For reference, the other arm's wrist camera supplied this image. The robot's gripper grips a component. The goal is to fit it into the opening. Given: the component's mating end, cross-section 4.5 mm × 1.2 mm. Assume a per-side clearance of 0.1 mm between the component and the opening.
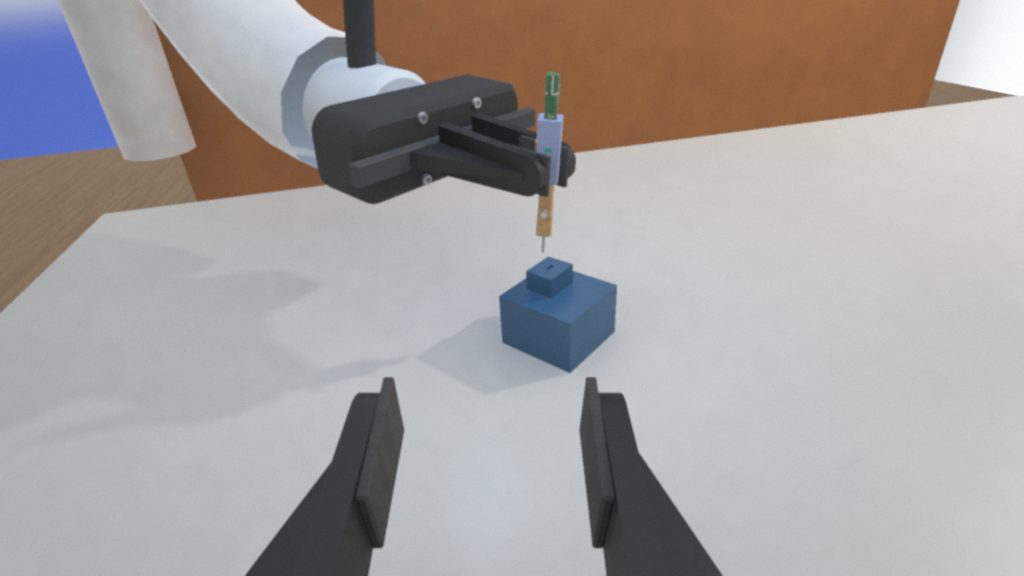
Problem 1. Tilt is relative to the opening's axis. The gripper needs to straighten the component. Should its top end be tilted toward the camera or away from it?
away
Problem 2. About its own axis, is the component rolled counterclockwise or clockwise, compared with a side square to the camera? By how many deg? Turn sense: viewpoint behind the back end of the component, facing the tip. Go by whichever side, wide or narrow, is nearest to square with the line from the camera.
Can't tell exactly from this view: probably between 29 degrees clockwise and 17 degrees counterclockwise. A closer look or another angle would help.
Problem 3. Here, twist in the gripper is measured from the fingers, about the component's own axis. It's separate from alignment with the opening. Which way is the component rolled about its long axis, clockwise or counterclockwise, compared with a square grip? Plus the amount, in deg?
Hard to tell from this view: probably between 25 degrees counterclockwise and 71 degrees counterclockwise. A closer look or another angle would help.
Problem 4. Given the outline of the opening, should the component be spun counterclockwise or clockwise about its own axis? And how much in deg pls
Hard to tell from this view: somewhere between 70 degrees clockwise and 24 degrees clockwise. I'd look again from closer, or from another side.
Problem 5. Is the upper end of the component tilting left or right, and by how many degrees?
Right, 4 degrees
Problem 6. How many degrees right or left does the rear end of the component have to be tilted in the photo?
4° left.
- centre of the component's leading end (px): [543, 250]
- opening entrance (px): [549, 267]
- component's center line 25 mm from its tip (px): [546, 198]
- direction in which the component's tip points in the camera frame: [-0.02, 0.84, 0.54]
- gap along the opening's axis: 9 mm
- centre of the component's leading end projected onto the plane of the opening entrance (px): [543, 267]
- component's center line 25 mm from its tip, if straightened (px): [541, 197]
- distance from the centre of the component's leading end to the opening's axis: 3 mm
